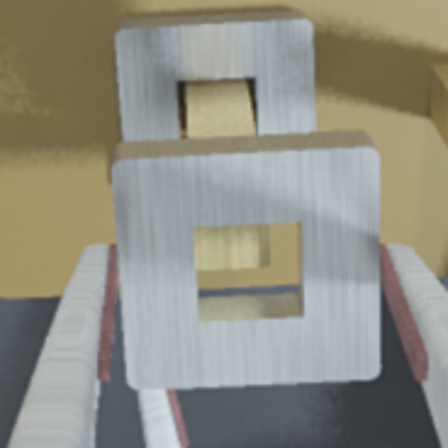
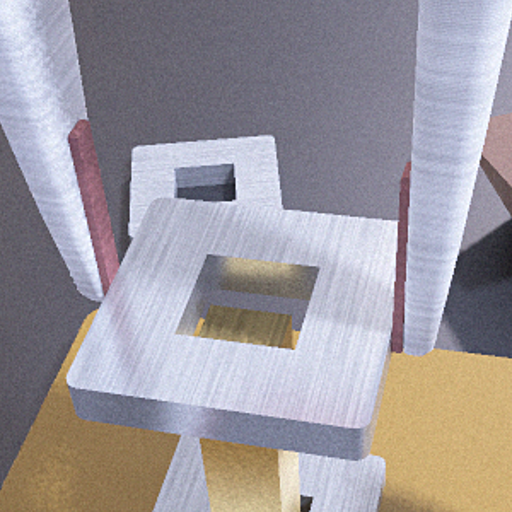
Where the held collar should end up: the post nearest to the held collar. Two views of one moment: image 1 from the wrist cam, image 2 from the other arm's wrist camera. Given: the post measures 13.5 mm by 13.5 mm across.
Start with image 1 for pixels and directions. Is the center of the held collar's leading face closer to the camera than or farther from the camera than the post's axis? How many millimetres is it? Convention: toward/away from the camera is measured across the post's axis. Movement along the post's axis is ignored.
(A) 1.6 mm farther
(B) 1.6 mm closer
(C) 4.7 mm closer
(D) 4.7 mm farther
A

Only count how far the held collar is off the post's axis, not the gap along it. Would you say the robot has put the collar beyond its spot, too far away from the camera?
Yes

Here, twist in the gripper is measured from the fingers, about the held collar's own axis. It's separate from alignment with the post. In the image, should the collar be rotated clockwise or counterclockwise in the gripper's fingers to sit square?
clockwise

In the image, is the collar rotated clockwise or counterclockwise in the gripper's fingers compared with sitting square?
counterclockwise

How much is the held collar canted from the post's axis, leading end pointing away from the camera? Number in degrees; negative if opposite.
0

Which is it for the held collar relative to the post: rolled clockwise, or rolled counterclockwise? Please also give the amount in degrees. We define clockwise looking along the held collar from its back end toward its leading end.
0 deg

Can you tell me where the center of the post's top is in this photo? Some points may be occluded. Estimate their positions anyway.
[230, 234]

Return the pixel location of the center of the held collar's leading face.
[246, 250]

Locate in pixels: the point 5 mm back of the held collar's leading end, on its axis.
[248, 265]

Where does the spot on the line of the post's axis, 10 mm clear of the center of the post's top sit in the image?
[234, 265]

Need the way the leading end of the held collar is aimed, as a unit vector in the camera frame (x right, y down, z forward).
[0.00, -0.26, 0.97]

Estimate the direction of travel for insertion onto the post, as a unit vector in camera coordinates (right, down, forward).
[0.00, -0.26, 0.97]

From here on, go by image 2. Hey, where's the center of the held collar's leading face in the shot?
[252, 334]

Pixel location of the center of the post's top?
[240, 338]

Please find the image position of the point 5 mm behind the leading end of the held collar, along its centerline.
[250, 310]

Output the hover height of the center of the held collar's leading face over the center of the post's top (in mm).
2.9

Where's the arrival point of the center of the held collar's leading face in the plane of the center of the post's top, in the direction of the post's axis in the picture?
[253, 347]

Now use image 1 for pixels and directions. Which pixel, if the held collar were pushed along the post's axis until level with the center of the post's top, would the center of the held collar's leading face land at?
[245, 241]
